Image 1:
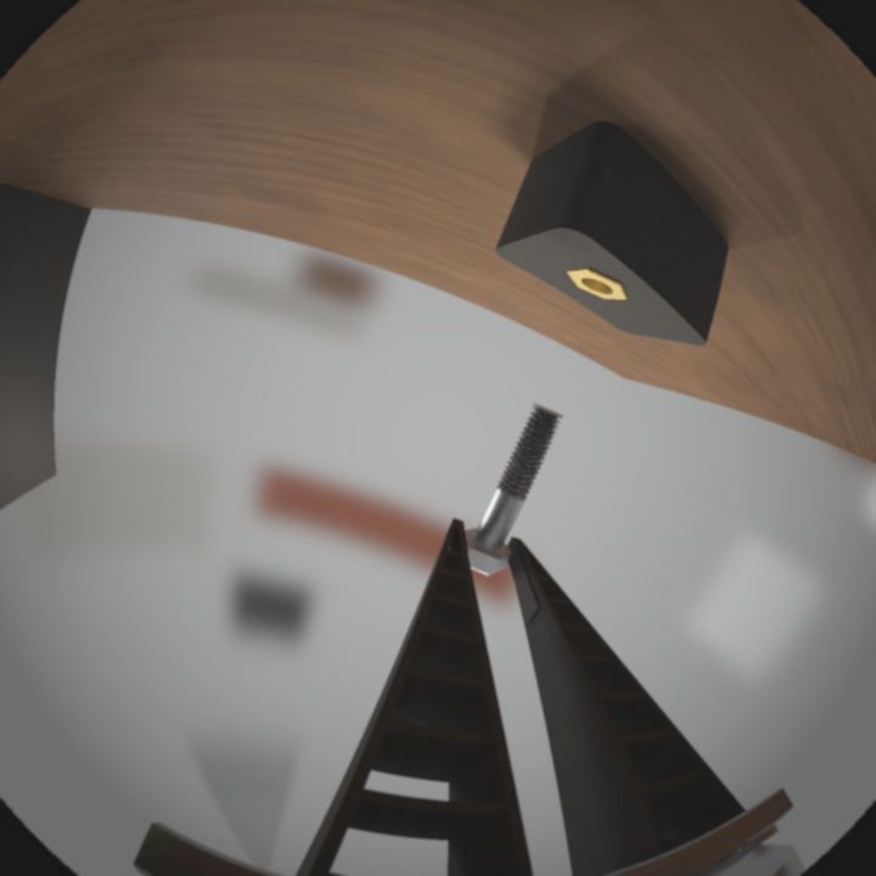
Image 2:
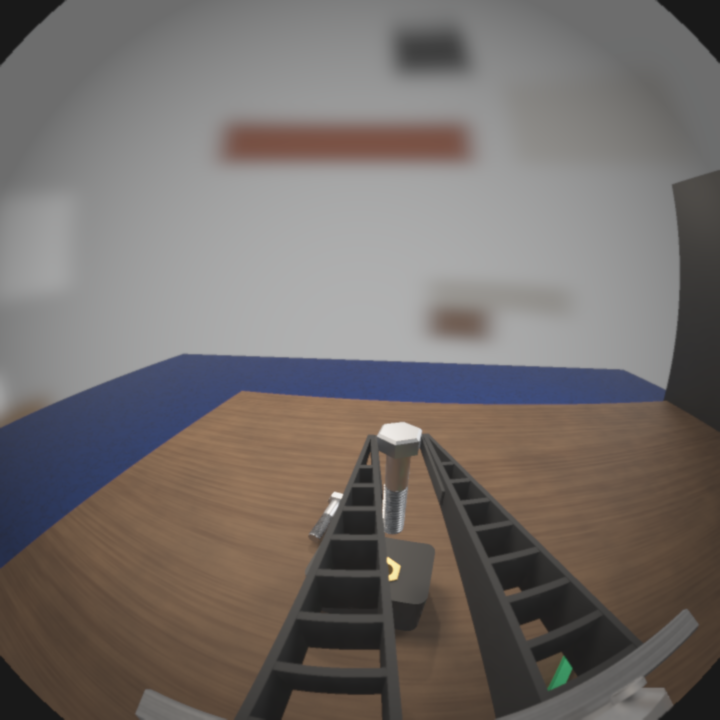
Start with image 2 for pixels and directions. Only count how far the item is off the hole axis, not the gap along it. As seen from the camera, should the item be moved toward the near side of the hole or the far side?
far

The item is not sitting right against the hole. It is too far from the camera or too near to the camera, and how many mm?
Too near to the camera, by 3.6 mm.

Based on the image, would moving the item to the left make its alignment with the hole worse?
No
